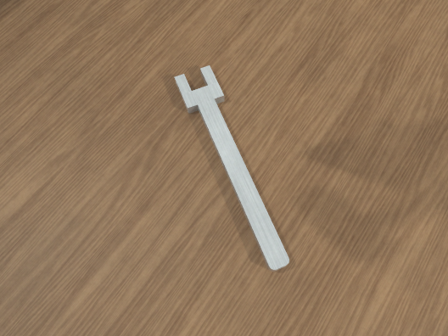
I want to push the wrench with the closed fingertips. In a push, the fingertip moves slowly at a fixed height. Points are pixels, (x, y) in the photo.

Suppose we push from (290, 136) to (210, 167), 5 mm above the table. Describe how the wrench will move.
It slides, and turns clockwise by about 20° (seen from above).
